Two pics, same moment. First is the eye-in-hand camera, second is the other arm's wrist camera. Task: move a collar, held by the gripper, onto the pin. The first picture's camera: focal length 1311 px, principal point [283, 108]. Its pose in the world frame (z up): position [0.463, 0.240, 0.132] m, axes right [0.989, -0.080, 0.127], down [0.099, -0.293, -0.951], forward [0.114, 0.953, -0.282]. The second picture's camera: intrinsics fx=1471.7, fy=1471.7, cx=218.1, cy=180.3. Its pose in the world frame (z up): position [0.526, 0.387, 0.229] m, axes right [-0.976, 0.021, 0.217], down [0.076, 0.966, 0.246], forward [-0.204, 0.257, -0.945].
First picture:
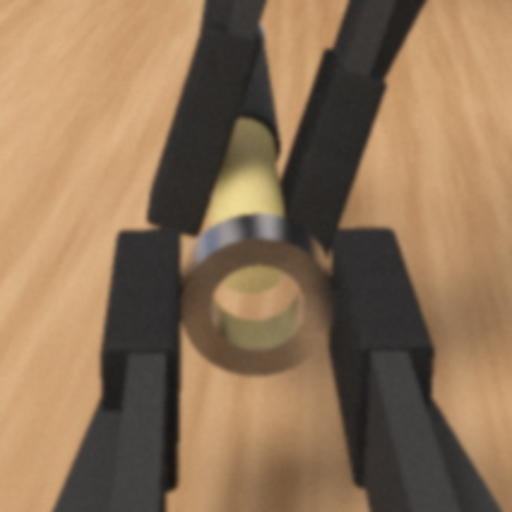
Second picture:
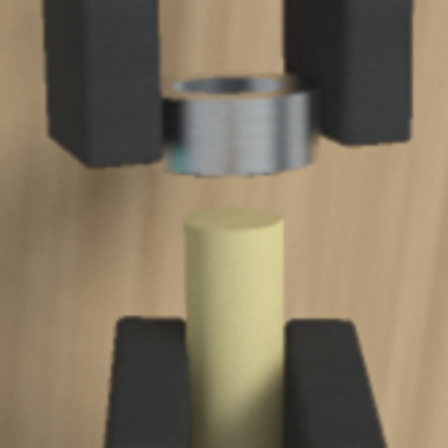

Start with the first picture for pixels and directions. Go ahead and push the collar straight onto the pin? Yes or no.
Yes. It's lined up and straight, so slide it straight on.
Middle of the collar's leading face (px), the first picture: [255, 280]
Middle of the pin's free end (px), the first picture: [250, 258]
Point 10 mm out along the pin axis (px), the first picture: [253, 285]
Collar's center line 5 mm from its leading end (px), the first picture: [256, 294]
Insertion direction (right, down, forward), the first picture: [-0.06, -0.33, 0.94]
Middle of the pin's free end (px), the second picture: [233, 218]
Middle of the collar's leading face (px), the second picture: [229, 158]
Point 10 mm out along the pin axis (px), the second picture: [232, 145]
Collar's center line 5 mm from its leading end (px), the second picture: [229, 120]
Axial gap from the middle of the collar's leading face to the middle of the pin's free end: 8 mm
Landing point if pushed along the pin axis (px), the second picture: [230, 219]
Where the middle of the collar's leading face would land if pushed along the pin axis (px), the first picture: [253, 257]

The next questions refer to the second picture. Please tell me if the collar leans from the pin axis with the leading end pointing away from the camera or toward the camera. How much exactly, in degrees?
0 degrees
